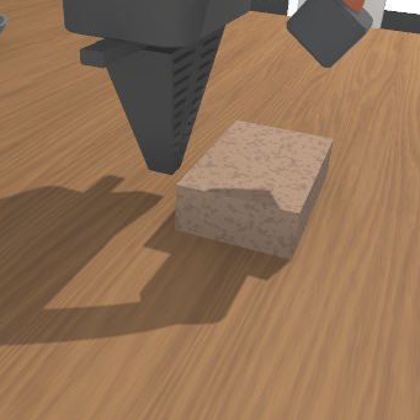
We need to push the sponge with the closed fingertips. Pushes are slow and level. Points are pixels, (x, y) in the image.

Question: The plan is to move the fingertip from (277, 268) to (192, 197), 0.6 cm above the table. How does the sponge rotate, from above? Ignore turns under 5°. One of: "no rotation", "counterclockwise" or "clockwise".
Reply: clockwise
